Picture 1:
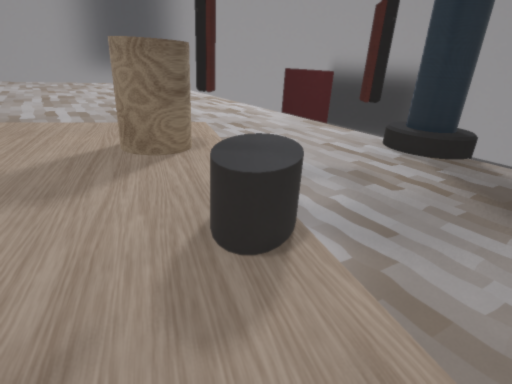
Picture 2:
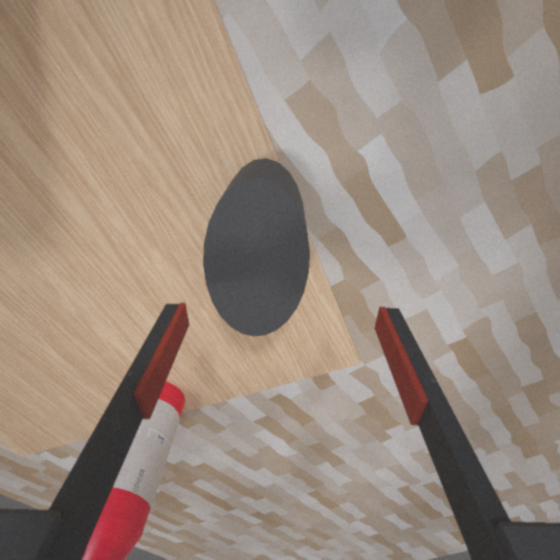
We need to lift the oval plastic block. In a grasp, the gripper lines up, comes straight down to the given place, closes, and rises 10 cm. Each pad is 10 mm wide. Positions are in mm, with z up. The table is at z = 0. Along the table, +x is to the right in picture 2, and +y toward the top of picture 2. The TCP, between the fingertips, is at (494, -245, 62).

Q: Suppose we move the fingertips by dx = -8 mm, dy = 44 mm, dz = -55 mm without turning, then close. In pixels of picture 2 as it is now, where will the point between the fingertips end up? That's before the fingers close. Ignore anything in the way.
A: (264, 151)

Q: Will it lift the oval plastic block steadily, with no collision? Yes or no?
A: No
